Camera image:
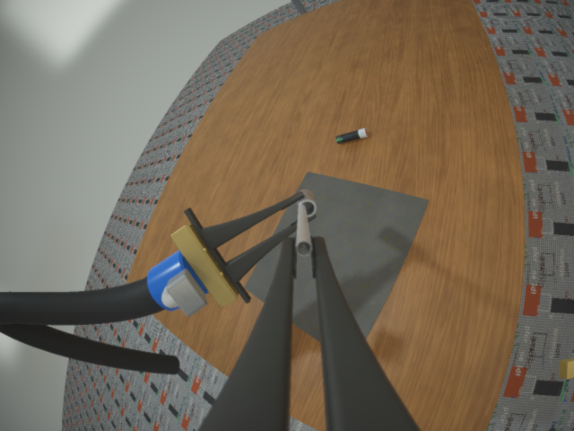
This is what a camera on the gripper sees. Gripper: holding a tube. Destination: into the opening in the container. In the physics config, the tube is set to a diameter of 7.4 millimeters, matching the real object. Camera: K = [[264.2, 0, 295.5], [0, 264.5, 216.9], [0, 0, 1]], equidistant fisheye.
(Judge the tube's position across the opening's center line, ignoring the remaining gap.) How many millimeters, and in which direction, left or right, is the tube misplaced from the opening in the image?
5.8 mm, left
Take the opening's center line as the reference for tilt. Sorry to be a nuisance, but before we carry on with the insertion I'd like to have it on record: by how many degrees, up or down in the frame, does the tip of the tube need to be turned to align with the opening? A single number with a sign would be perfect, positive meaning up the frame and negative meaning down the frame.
+4°
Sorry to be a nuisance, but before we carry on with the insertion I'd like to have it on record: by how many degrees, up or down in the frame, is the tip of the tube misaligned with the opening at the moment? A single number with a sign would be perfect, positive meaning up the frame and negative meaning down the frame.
-4°
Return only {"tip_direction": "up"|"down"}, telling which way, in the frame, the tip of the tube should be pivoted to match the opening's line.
{"tip_direction": "up"}
